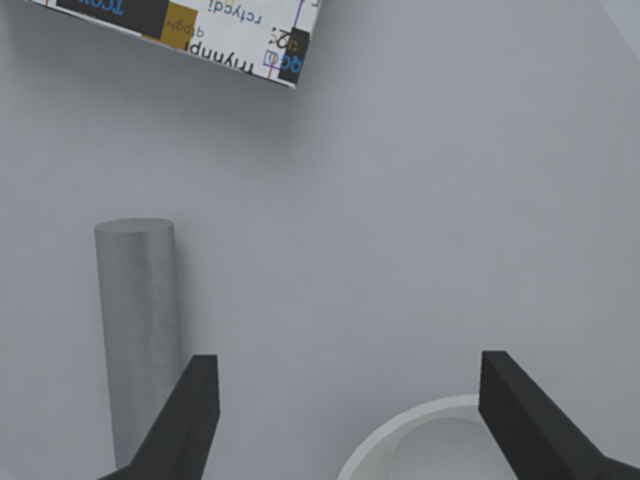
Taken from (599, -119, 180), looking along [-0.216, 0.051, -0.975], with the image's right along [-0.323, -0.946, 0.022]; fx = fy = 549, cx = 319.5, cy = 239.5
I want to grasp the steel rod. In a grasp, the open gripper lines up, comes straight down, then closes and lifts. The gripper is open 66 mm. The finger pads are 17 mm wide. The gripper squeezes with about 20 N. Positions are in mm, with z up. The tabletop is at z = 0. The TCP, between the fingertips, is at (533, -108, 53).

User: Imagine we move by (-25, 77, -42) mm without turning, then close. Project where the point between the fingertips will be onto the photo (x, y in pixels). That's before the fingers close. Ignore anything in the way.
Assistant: (151, 455)

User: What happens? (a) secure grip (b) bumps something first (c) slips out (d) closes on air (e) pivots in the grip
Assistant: a
